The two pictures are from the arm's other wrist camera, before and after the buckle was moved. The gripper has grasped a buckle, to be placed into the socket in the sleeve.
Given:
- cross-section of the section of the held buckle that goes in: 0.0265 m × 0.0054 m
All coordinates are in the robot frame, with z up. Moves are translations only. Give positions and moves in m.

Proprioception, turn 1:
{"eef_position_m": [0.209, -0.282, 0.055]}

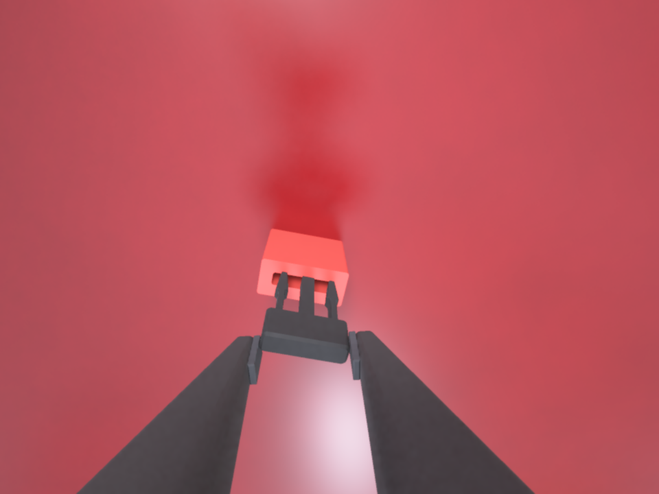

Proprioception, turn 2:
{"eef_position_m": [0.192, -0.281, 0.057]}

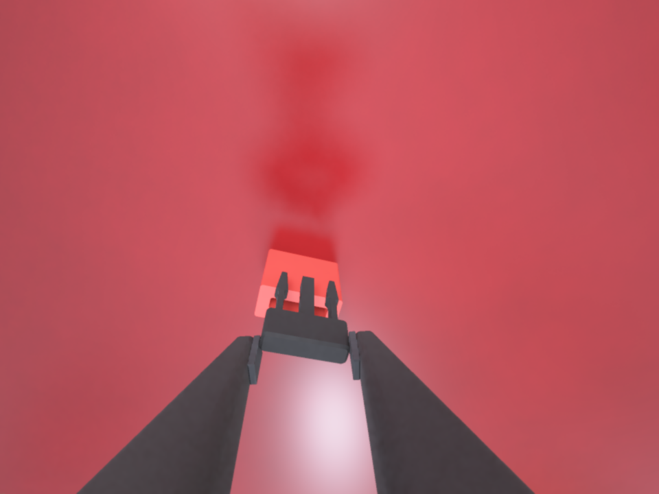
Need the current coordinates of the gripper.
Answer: [0.192, -0.281, 0.057]
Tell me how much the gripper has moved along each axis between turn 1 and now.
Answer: [-0.017, 0.001, 0.002]
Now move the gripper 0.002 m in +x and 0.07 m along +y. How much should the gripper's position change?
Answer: [0.002, 0.070, 0.000]
